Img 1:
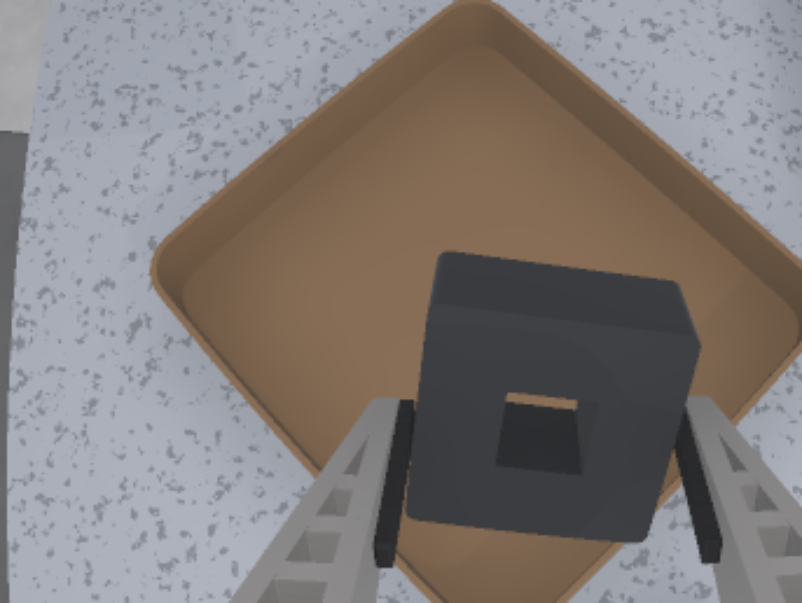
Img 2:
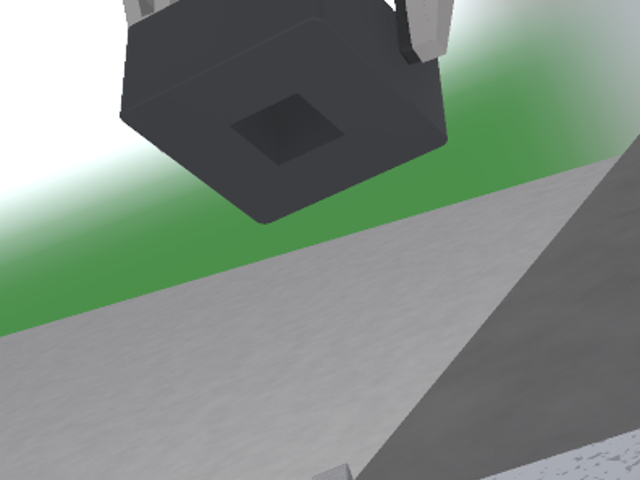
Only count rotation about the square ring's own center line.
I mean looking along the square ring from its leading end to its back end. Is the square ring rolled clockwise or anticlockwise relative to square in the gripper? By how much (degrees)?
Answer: 9 degrees anticlockwise
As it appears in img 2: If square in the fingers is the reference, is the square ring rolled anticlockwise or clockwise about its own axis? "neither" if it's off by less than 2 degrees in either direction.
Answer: Anticlockwise
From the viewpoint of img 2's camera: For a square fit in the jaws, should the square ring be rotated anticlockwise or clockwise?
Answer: Clockwise
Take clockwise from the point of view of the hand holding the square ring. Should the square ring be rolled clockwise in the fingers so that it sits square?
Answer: No
